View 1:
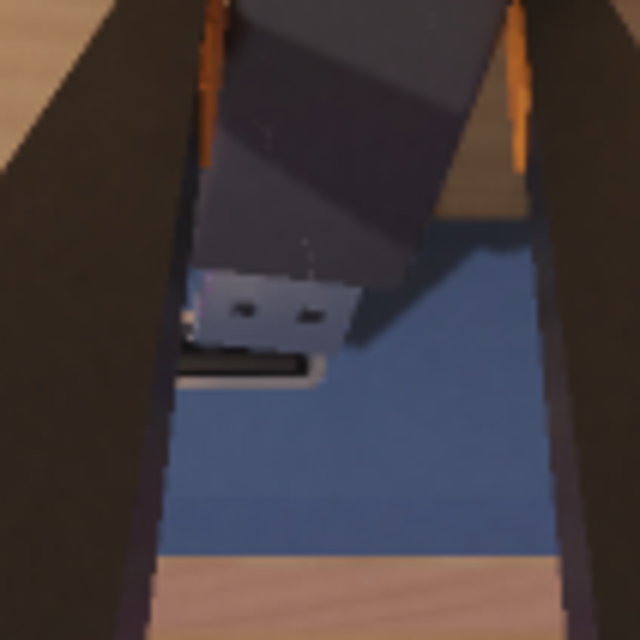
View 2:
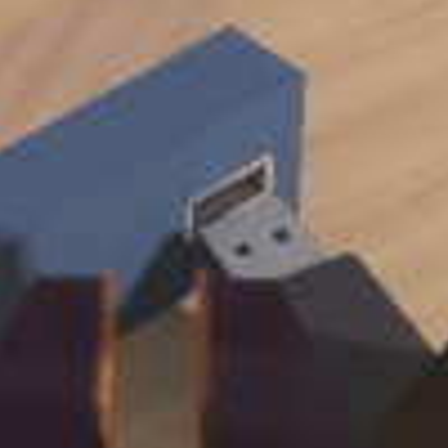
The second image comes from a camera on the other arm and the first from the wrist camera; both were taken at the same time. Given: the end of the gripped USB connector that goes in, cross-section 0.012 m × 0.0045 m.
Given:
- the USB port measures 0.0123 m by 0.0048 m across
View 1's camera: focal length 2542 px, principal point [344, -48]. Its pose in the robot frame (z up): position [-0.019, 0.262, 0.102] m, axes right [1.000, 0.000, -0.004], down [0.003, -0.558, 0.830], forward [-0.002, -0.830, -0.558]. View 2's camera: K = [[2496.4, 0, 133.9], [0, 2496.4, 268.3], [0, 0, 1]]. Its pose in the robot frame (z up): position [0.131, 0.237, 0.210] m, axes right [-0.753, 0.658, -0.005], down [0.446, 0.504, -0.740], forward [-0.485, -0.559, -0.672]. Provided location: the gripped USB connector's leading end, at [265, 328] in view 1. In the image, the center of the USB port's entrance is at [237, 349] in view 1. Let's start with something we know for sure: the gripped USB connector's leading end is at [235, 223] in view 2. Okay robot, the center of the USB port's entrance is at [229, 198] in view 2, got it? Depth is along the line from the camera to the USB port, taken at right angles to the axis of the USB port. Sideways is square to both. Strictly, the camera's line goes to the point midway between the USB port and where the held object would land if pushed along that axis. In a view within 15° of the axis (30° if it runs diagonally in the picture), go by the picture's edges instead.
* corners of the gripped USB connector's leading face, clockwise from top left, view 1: [193, 296], [339, 313], [338, 359], [190, 343]
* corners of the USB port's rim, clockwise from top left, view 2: [191, 205], [266, 161], [265, 191], [191, 235]
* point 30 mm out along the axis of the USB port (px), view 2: [408, 327]
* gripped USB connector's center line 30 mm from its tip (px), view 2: [372, 400]
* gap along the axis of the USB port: 4 mm
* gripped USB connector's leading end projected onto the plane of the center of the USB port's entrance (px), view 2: [214, 208]
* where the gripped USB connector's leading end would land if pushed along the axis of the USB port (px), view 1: [267, 347]
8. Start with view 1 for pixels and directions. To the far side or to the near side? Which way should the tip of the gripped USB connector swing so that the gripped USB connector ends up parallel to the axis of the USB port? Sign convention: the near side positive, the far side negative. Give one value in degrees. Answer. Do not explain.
-7
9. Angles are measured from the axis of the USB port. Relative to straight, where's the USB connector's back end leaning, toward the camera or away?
It's leaning away from the camera.
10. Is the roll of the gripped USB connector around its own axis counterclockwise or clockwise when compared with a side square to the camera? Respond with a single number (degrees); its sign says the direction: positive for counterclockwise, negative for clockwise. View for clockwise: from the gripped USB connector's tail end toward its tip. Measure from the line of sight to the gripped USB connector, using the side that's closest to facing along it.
+13
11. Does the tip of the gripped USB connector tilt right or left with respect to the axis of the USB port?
left
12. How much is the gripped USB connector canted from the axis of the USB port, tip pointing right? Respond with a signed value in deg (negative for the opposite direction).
-12
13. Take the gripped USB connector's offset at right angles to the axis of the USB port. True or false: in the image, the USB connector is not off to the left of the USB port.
True
